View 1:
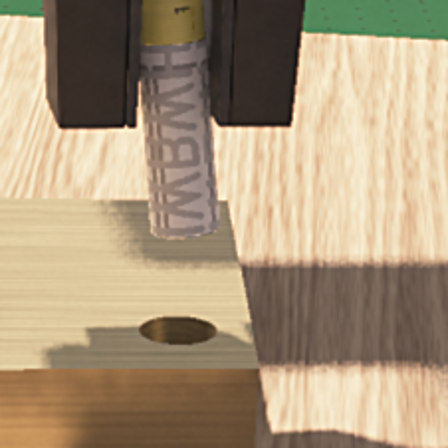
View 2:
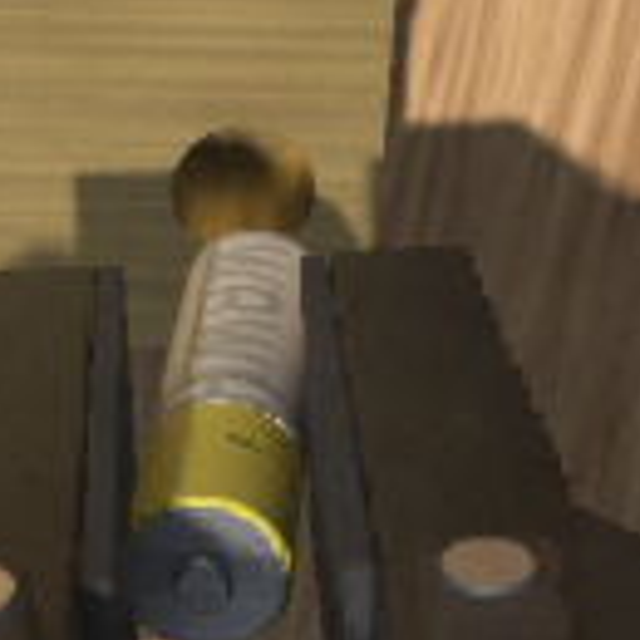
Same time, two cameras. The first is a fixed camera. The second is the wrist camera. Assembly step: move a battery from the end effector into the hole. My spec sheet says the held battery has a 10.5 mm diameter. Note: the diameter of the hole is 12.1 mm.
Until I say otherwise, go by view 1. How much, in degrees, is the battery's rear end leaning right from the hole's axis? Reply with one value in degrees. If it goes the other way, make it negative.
-7.2
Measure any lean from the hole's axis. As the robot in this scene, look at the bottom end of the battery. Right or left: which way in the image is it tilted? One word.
right
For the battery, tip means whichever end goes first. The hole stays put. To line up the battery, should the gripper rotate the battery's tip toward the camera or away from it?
Rotate the tip 6.5° away from the camera.
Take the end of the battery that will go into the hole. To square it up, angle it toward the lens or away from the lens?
Away from the lens
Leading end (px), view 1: x=185, y=230
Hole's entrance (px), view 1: x=178, y=330
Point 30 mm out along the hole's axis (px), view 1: x=188, y=149
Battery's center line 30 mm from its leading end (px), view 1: x=171, y=41
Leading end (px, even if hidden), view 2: x=255, y=292
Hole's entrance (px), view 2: x=243, y=190
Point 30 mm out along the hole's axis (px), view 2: x=259, y=383
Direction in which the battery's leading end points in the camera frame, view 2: [0.08, -0.36, 0.93]
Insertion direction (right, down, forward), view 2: [-0.03, -0.47, 0.88]
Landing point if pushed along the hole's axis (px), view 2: x=246, y=192
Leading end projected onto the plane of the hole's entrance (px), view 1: x=180, y=330
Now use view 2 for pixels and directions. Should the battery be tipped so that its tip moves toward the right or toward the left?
Its tip should move toward the left.
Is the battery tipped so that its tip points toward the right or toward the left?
Its tip points toward the right.
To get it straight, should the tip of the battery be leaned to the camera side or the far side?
Lean it 7.8° to the camera side.
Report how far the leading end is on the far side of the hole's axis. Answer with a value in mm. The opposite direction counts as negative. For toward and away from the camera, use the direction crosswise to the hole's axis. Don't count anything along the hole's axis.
0
